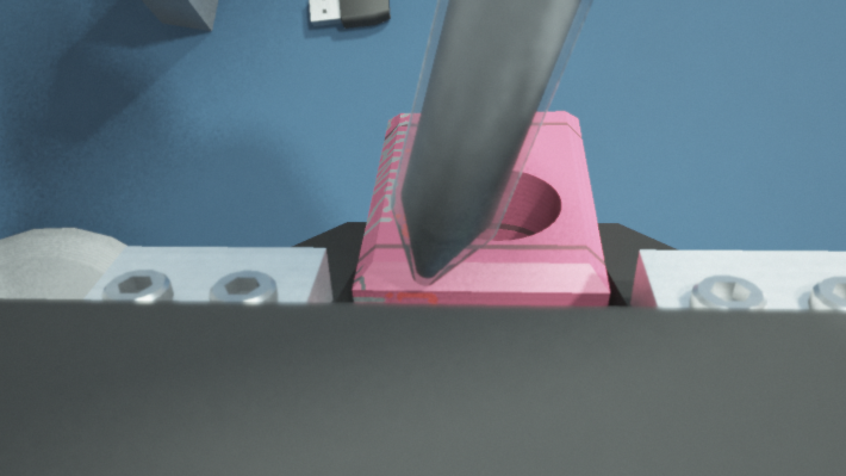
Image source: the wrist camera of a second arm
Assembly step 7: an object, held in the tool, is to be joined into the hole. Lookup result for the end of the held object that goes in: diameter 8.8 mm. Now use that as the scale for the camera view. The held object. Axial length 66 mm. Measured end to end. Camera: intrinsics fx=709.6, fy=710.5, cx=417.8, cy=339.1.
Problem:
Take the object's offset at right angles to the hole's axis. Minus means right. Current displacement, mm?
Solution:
7 mm
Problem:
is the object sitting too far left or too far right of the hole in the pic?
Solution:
too far left
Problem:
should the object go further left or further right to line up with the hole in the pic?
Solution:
further right
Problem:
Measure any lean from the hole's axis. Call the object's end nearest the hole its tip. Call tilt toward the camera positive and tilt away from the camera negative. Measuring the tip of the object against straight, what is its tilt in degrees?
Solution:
-8.3°
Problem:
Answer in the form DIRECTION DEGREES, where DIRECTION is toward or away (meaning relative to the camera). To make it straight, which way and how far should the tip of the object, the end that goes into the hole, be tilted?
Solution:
toward 8.3
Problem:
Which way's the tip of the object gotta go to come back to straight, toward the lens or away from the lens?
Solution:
Toward
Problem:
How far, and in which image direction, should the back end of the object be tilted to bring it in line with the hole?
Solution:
15.0° to the left
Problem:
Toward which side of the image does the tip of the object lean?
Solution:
Left
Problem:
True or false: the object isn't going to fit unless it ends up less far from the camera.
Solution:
False
